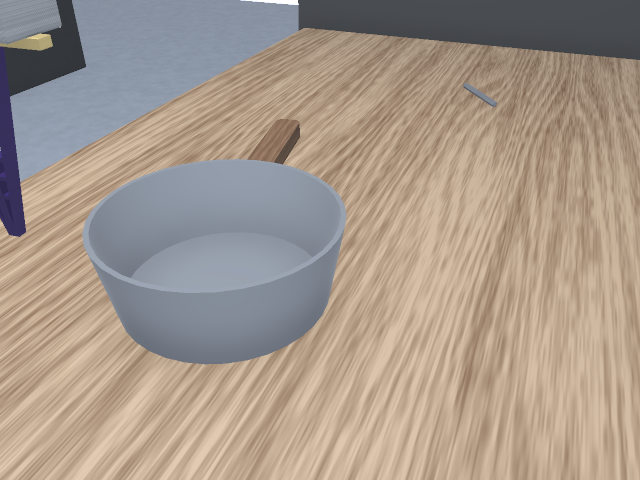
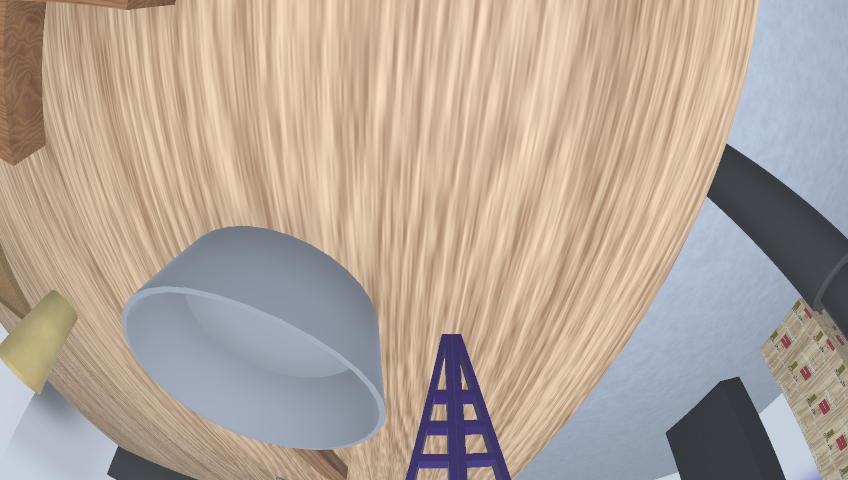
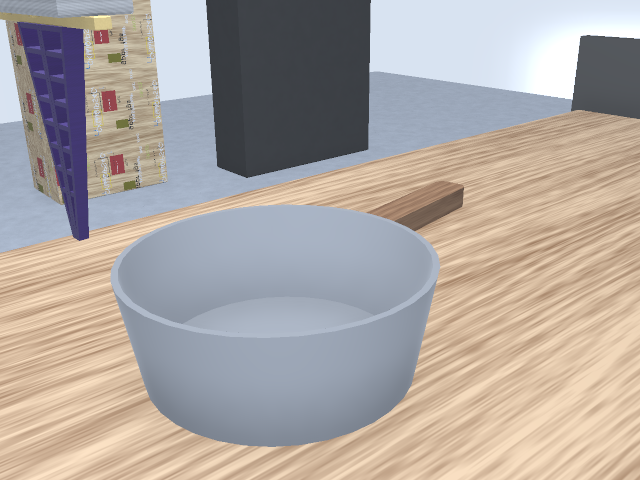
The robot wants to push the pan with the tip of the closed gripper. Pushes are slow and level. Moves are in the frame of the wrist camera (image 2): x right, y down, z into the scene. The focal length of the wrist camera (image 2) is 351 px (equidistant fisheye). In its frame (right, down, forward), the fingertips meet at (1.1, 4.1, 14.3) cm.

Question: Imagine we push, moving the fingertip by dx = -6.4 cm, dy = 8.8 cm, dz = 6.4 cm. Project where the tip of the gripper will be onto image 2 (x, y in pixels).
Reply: (345, 433)

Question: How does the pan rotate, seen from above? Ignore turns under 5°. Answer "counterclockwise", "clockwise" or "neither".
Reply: clockwise
